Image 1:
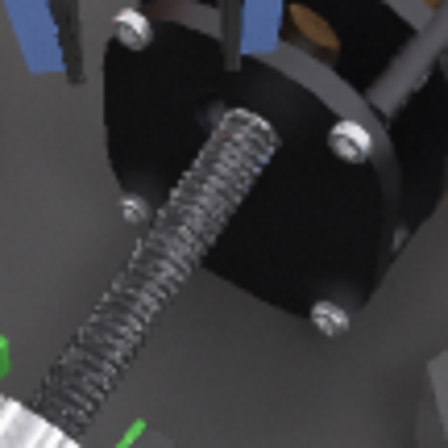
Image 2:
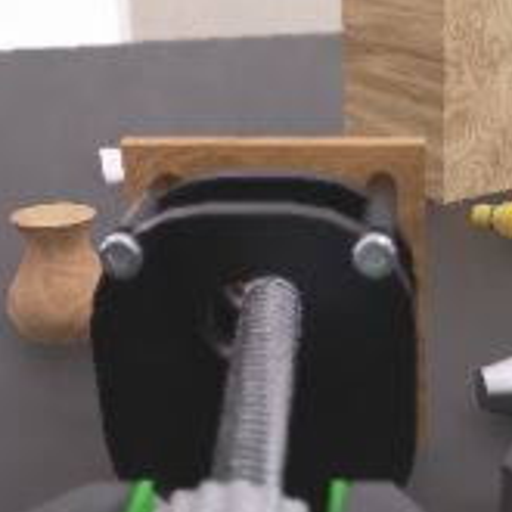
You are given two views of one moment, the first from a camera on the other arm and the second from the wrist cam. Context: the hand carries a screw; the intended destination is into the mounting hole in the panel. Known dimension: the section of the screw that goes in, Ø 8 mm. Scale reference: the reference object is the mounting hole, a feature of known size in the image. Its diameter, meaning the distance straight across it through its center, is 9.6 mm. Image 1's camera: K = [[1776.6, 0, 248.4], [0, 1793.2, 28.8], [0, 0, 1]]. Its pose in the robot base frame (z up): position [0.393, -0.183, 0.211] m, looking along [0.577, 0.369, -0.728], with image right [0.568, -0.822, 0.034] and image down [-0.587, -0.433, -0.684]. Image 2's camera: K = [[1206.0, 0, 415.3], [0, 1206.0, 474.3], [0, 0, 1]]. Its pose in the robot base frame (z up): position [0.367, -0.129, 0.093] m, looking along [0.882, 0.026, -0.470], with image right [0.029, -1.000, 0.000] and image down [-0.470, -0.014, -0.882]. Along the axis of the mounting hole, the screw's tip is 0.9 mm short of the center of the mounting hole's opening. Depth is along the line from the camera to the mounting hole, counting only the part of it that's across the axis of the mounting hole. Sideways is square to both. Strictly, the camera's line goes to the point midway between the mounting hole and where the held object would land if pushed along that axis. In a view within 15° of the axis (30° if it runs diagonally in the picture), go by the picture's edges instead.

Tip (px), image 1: (254, 127)
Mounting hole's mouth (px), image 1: (230, 123)
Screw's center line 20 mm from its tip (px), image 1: (168, 253)
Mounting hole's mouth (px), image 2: (242, 320)
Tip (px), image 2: (272, 301)
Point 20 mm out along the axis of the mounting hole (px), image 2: (221, 380)
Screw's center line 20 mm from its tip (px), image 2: (259, 393)
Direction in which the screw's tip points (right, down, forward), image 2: [-0.02, -0.65, 0.76]
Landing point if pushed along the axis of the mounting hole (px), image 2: (273, 298)
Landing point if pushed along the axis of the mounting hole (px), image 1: (258, 122)

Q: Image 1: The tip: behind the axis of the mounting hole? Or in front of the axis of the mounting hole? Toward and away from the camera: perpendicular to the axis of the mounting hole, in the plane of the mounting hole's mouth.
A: In front

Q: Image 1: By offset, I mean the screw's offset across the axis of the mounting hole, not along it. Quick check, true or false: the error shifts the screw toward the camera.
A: True

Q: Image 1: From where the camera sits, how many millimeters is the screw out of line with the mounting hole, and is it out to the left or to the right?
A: 2.7 mm, to the right

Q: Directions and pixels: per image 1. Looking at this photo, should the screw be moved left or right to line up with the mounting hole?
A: It should be moved left.

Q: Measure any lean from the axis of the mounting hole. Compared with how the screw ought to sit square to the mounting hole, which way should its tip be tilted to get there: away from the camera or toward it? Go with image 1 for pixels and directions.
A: Away from the camera

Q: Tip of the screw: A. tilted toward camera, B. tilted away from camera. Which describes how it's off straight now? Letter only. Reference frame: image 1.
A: A

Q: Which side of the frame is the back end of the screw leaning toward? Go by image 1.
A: Right

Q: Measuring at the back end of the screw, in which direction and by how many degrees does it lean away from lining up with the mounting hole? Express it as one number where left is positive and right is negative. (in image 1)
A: -6°

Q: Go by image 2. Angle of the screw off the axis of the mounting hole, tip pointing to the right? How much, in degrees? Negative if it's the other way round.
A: -5
